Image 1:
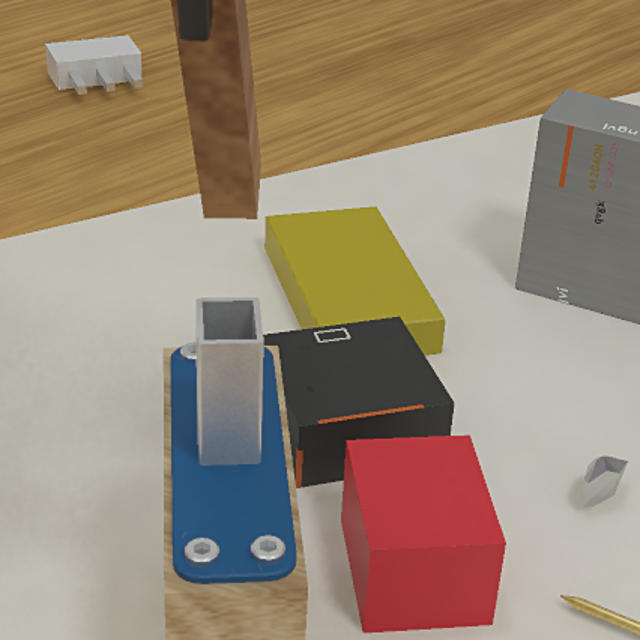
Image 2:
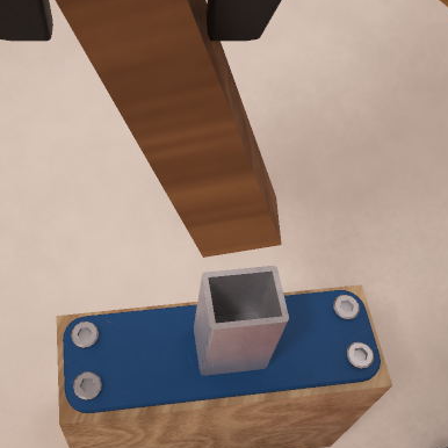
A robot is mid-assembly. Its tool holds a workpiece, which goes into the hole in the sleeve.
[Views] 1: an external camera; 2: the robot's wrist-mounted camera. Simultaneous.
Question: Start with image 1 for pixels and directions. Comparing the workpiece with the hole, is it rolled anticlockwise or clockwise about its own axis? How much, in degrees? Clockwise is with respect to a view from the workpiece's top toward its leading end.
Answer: 7 deg clockwise
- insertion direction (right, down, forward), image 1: [-0.06, 0.82, 0.58]
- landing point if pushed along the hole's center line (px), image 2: [224, 300]
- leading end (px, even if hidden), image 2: [241, 229]
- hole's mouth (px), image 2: [244, 296]
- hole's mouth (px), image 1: [229, 319]
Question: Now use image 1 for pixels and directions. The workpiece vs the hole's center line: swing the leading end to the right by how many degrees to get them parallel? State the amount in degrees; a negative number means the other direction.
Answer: -5
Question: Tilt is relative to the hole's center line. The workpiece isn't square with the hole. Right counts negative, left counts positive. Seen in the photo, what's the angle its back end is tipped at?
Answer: 5°
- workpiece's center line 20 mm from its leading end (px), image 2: [209, 159]
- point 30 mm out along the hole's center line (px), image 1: [229, 183]
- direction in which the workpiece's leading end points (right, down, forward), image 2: [0.32, 0.58, 0.75]
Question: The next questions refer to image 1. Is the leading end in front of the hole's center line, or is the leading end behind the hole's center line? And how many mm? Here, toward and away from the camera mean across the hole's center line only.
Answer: 4.3 mm in front
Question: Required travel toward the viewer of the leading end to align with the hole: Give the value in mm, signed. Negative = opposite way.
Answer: -4.3
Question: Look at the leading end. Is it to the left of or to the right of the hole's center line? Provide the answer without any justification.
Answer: right
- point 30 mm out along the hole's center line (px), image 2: [265, 225]
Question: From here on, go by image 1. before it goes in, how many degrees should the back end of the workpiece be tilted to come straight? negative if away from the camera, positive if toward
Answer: -20°
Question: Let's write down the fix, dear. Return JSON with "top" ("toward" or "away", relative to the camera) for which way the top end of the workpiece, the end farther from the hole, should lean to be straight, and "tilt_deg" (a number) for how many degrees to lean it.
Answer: {"top": "away", "tilt_deg": 20}
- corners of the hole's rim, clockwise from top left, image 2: [208, 277], [272, 271], [282, 316], [215, 323]
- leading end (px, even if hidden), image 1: [233, 194]
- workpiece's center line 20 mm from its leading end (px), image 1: [223, 114]
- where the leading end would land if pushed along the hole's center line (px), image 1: [232, 332]
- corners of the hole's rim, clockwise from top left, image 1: [202, 301], [252, 300], [256, 339], [203, 340]
